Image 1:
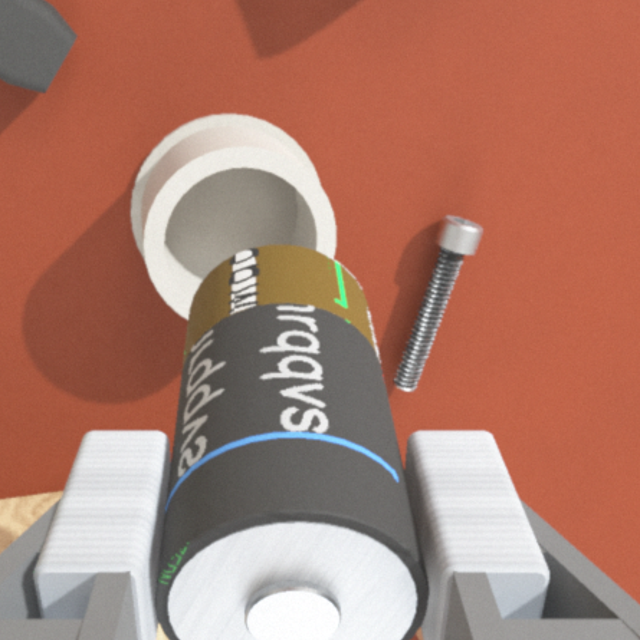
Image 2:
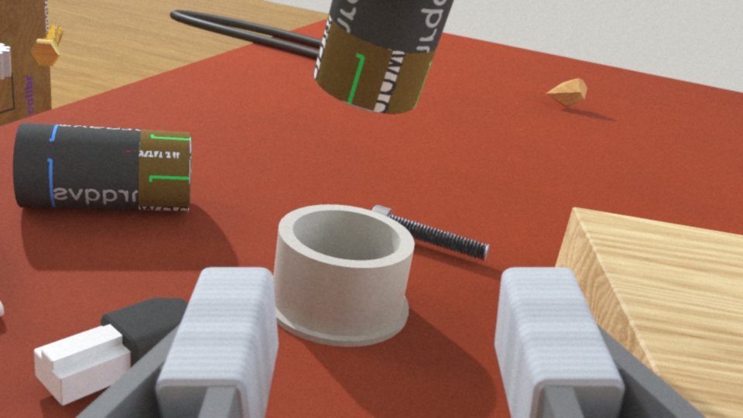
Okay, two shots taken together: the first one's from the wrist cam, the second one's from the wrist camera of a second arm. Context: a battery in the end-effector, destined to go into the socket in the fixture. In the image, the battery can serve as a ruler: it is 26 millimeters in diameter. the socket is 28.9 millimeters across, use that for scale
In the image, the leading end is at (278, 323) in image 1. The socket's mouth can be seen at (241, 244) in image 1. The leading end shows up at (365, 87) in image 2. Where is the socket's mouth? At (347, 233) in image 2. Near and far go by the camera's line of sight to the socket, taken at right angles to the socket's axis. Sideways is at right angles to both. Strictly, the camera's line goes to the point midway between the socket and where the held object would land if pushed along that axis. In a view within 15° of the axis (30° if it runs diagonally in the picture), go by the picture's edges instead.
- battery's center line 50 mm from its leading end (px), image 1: (292, 609)
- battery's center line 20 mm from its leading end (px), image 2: (389, 9)
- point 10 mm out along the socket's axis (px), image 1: (249, 262)
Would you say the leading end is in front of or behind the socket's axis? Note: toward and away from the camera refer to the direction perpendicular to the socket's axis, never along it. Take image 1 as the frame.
in front
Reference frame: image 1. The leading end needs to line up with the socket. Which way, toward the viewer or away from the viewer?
away
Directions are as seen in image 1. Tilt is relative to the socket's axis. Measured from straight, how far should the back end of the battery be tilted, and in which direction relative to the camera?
5.3°, toward the camera
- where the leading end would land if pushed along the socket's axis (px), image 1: (242, 239)
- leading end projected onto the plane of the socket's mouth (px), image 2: (343, 232)
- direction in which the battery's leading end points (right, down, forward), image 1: [-0.02, -0.58, 0.81]
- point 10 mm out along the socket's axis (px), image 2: (352, 199)
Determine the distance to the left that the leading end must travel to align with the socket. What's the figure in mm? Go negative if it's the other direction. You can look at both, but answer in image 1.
0
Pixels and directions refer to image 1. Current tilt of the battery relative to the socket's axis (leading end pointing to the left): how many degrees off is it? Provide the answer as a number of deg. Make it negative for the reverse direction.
-11.1
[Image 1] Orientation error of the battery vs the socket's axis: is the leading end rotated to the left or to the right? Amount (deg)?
right, 11.1°
